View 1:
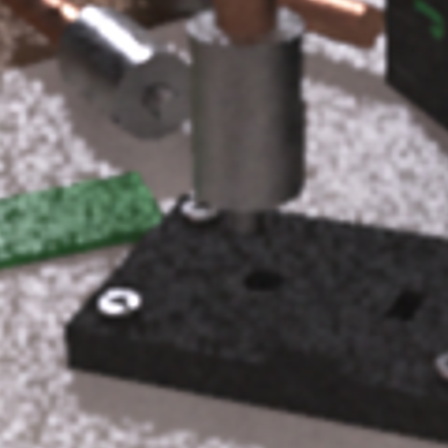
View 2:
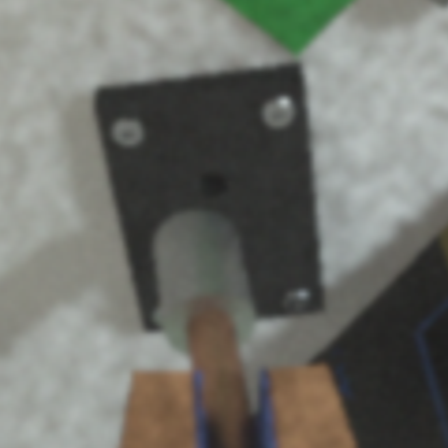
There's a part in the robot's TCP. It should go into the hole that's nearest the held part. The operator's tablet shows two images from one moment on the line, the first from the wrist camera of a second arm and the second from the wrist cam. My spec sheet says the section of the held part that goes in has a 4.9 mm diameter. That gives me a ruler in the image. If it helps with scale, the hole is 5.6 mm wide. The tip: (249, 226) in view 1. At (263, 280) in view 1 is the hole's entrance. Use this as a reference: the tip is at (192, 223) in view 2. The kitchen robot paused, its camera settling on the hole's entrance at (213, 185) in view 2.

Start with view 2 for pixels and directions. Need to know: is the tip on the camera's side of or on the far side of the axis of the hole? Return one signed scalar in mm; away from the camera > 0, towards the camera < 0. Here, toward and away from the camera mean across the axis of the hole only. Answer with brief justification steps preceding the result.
View 2: tip at (192, 223), hole at (213, 185)
View 1: tip at (249, 226), hole at (263, 280)
Let g be the gap along the axis, d the offset away from view 2's camera, and s the offset to the right in view 2
s ≈ -4.1 mm
In view 2 it looks 6.5 mm out along the axis: 0.6 g + 0.8 d + 0.02 s = 6.5
In view 1 it looks 6.9 mm out along the axis: 0.86 g - 0.25 d + 0.45 s = 6.9
Solving: g = 10.3 mm, d = 0.5 mm
Final answer: 0.5
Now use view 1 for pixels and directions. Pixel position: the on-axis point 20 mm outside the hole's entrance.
(256, 142)
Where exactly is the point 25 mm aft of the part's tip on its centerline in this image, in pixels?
(246, 37)
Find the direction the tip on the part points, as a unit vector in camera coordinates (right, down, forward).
[0.01, 0.83, 0.55]
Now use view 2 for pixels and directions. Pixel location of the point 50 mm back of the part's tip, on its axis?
(229, 442)
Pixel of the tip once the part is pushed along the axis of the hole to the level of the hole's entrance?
(191, 188)
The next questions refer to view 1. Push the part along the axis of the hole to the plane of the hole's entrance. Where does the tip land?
(253, 296)
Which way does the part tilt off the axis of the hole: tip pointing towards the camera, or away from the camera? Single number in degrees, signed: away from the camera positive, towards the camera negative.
-4
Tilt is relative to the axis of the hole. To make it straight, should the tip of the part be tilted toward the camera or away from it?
The tip should be tilted 4° away from the camera.
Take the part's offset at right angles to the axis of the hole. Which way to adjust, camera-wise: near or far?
Far.
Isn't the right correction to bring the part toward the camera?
No
